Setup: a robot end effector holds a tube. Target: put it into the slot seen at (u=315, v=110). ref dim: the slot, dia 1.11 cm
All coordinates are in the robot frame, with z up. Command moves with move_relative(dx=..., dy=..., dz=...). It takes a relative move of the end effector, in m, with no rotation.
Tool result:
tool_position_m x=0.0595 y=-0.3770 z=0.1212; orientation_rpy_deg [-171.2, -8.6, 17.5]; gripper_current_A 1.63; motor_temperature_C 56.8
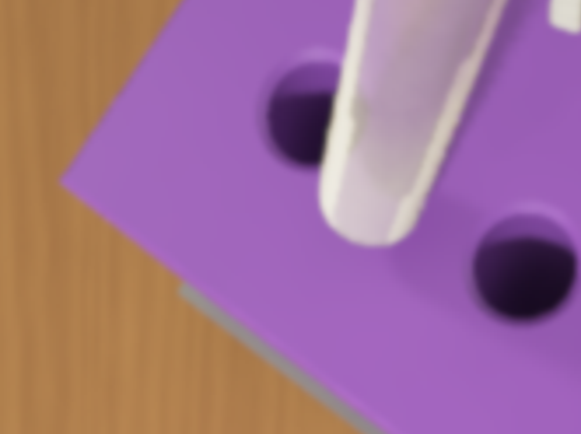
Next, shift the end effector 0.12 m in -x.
move_relative(dx=-0.1200, dy=0.0000, dz=0.0000)
